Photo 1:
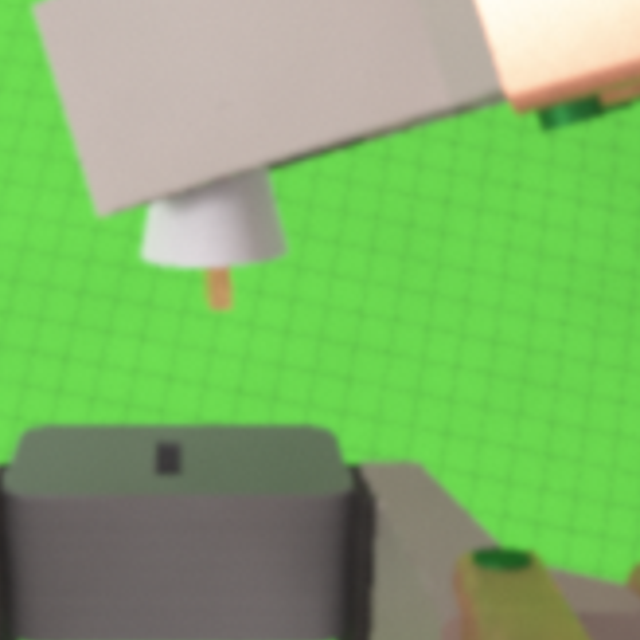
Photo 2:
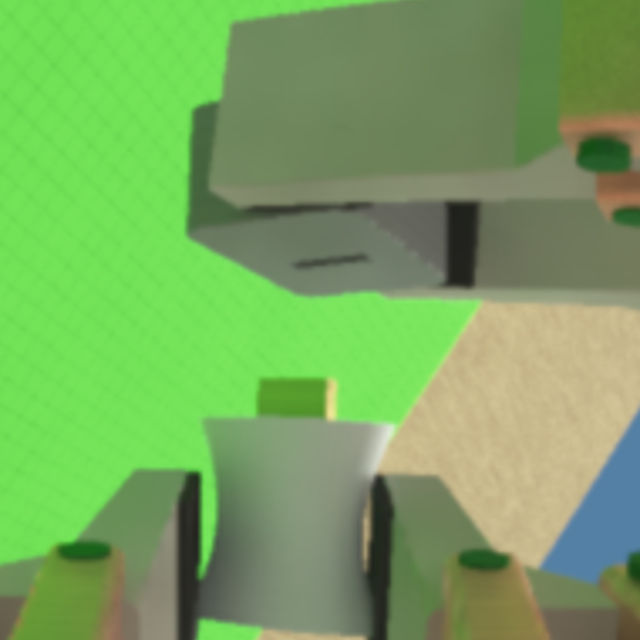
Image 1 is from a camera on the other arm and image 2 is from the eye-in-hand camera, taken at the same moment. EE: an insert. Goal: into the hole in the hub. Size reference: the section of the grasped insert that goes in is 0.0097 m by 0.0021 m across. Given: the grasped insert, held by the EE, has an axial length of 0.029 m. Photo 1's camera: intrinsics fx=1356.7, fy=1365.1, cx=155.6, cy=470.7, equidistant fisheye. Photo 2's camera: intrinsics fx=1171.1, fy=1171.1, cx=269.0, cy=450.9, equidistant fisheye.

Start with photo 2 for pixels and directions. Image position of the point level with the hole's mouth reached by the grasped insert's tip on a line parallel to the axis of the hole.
(298, 252)
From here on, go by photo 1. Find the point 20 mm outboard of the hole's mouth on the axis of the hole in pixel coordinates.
(167, 265)
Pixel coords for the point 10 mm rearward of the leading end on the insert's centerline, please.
(212, 204)
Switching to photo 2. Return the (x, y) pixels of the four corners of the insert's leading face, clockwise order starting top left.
(259, 377), (326, 377), (334, 379), (268, 379)
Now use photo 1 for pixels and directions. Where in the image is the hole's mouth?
(168, 457)
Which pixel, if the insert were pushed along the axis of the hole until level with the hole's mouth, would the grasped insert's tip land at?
(216, 451)
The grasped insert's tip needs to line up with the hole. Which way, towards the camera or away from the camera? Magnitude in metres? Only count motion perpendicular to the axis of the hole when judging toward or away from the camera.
Towards, 0.0020 m
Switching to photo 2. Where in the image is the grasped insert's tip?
(296, 378)
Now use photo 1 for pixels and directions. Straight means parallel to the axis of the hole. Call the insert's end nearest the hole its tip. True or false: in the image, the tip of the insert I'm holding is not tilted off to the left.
True
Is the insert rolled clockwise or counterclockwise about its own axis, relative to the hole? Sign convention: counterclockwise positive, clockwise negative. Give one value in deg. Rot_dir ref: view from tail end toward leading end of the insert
4
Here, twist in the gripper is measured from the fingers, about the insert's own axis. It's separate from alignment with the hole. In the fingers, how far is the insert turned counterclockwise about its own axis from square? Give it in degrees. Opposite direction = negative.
30
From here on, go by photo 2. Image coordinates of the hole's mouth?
(329, 261)
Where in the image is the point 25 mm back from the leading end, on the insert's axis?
(284, 586)
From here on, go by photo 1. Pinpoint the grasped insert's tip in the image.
(217, 303)
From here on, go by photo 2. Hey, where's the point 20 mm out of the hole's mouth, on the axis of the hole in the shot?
(328, 418)
